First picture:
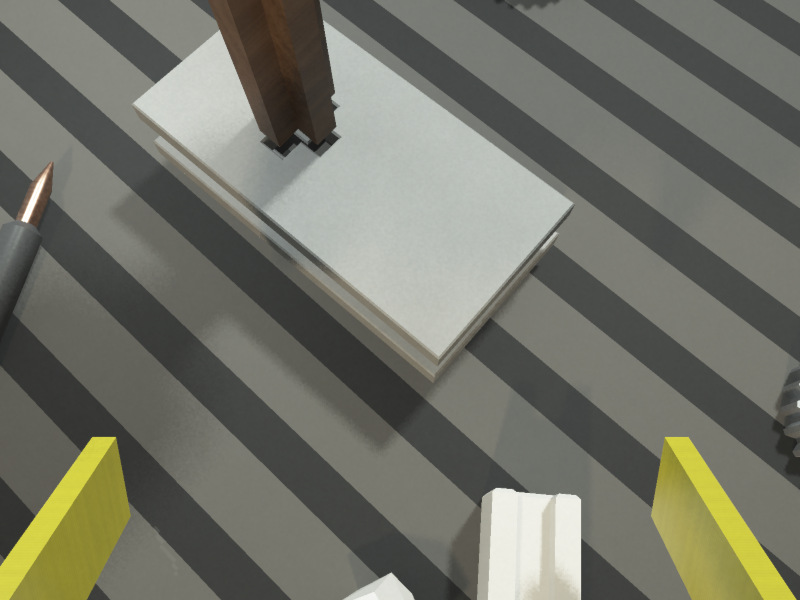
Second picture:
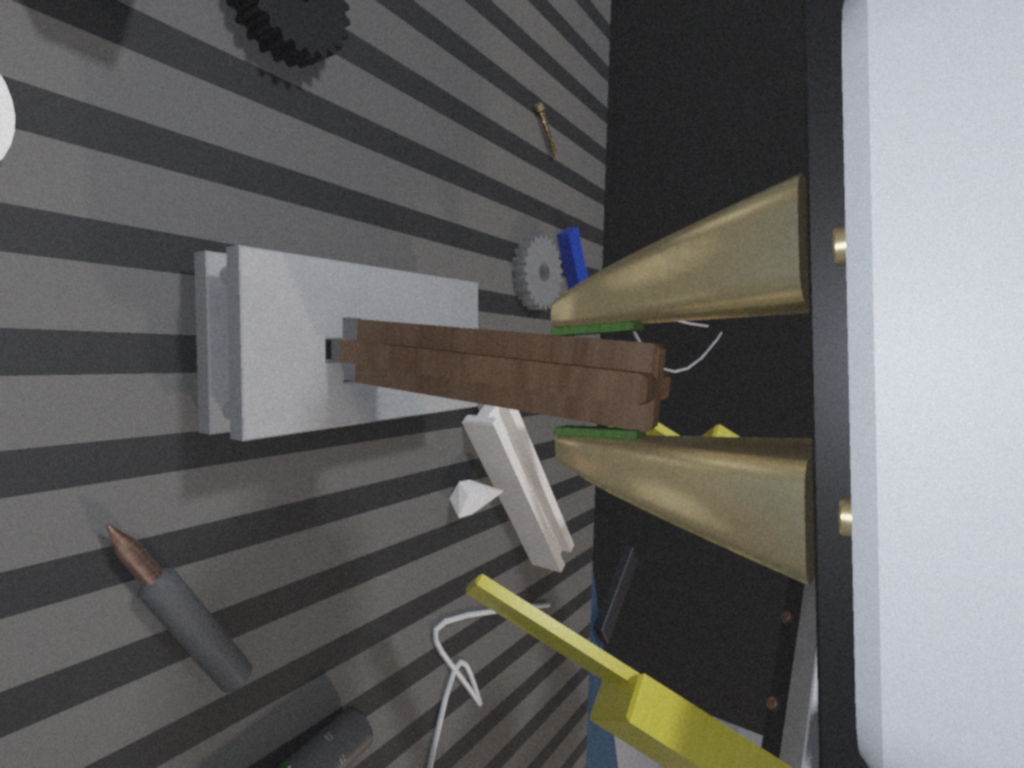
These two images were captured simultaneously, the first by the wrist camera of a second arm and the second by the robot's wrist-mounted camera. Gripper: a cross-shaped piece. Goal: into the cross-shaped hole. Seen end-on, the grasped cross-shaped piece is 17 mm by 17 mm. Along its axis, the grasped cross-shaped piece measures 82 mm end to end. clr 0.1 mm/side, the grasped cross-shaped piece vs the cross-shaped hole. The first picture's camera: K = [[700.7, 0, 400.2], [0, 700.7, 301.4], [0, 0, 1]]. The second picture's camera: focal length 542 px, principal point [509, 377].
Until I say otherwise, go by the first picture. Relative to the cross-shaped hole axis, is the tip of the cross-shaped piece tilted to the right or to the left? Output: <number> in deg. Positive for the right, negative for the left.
2
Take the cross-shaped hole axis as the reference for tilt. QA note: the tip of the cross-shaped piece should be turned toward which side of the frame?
Left
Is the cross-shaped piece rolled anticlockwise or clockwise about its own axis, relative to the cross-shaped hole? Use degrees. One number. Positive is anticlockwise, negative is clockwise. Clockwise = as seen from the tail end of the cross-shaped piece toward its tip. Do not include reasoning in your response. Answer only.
-1
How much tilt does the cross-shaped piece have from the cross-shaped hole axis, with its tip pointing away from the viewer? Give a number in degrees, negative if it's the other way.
4
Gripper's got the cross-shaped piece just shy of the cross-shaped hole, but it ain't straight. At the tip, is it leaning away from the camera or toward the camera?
Away
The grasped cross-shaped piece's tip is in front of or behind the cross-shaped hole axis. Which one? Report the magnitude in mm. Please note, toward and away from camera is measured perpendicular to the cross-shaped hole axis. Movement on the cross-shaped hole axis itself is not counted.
0.0 mm
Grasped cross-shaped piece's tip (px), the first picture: [298, 114]
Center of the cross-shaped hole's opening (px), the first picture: [300, 123]
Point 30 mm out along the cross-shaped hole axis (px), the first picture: [279, 27]
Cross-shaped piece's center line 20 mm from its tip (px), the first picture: [283, 58]
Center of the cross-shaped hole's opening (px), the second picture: [352, 350]
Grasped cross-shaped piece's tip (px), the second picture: [361, 350]
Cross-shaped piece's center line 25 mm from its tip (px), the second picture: [432, 359]
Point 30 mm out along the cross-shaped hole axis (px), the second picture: [433, 352]
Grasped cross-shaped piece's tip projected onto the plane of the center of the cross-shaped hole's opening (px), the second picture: [352, 350]
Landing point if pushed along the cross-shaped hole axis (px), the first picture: [300, 123]
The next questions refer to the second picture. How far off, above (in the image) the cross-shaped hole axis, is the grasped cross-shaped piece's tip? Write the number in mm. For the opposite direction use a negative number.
0.0
